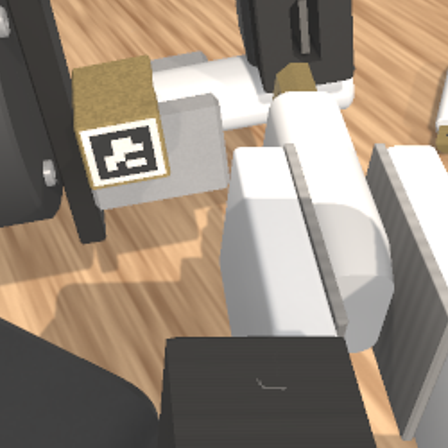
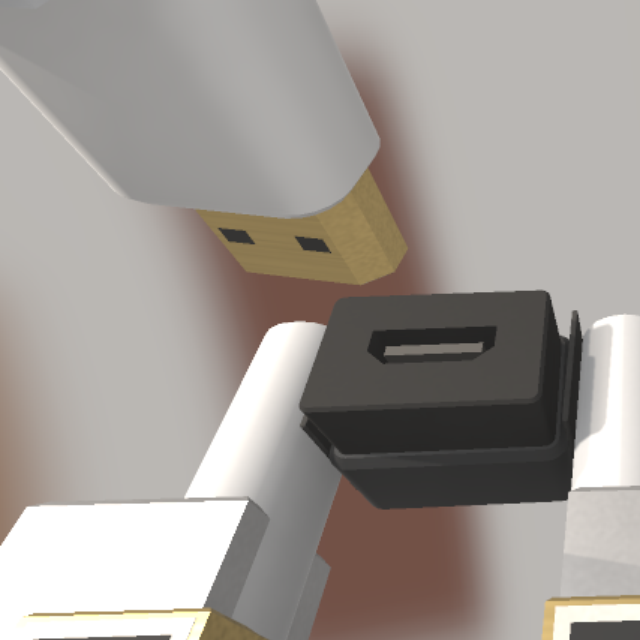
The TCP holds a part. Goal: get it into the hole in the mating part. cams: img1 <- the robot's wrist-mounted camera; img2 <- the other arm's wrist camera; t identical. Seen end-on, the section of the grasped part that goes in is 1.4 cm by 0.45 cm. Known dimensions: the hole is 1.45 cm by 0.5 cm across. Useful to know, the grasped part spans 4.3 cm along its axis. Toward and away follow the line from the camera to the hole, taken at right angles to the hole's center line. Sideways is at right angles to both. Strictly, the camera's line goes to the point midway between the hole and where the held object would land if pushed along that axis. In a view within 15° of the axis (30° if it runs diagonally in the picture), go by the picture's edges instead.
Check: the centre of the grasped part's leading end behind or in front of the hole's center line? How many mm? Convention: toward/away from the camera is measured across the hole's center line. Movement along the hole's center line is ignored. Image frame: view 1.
2.9 mm in front
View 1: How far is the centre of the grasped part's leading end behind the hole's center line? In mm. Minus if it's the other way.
-2.9
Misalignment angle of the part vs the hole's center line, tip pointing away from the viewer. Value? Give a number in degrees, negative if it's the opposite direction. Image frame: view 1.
1
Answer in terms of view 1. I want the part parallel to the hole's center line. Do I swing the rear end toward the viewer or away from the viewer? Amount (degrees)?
1 degree away
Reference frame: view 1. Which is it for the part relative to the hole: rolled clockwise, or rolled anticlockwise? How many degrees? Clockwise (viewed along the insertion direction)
12 degrees clockwise
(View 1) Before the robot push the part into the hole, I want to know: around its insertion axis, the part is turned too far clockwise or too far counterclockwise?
Too far clockwise
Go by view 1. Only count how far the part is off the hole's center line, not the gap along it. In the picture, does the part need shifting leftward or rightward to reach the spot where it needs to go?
It needs shifting rightward.
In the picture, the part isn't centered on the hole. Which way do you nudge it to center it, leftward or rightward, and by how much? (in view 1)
Rightward, 6.5 mm
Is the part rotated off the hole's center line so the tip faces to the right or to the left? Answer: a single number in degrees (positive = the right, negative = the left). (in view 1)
0
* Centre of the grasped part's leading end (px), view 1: (286, 99)
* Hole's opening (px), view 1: (305, 30)
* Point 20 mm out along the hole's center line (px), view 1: (330, 99)
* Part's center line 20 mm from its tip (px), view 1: (311, 185)
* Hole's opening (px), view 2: (431, 344)
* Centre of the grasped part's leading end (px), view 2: (318, 260)
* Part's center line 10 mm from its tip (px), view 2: (245, 154)
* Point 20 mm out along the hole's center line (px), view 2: (359, 205)
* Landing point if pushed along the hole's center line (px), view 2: (404, 395)
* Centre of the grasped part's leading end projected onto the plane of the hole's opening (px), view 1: (265, 29)
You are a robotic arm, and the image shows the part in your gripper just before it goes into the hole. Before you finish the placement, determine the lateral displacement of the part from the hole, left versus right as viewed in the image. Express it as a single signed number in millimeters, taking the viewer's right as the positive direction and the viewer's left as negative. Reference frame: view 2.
-5.1 mm
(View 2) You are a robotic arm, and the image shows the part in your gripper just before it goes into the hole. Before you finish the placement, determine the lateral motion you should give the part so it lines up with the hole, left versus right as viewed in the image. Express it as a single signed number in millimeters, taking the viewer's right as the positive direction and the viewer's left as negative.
+5.1 mm
